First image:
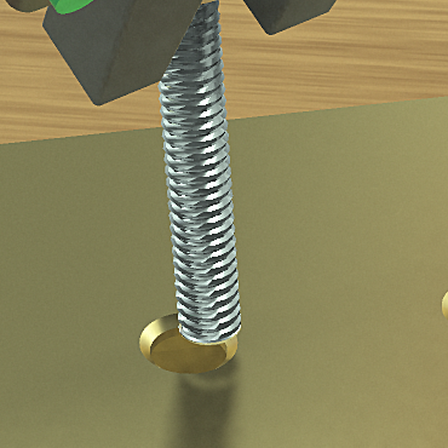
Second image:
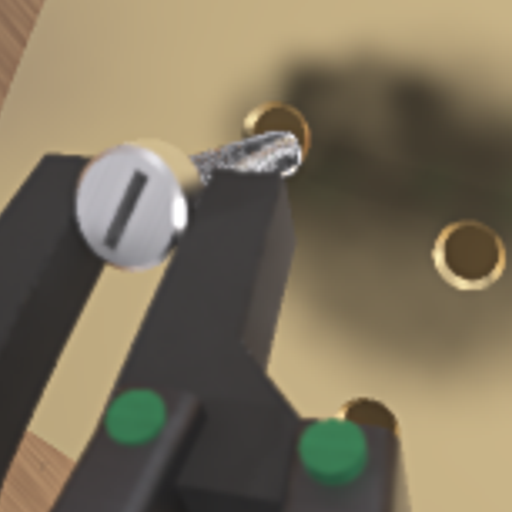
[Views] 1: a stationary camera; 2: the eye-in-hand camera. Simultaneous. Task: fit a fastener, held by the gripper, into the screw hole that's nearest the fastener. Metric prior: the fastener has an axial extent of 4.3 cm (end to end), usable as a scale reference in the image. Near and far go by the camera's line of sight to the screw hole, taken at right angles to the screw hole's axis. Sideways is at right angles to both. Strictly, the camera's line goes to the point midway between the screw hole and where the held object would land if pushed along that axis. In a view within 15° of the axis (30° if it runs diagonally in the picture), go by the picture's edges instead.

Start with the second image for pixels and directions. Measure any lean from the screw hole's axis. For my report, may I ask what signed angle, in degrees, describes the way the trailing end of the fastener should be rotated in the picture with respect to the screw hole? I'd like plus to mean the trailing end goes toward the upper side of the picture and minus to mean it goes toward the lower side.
-5°
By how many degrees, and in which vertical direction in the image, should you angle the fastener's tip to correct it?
5° up
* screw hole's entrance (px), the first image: (188, 342)
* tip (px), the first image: (210, 328)
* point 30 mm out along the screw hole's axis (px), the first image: (187, 75)
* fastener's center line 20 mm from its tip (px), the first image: (196, 145)
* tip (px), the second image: (280, 153)
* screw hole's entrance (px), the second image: (276, 137)
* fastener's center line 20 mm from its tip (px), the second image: (220, 175)
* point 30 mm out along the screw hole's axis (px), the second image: (180, 194)
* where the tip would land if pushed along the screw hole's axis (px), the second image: (285, 150)
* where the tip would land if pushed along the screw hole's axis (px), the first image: (210, 345)
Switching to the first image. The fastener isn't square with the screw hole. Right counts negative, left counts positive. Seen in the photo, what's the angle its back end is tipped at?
4°
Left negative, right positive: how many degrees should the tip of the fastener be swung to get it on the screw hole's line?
-4°
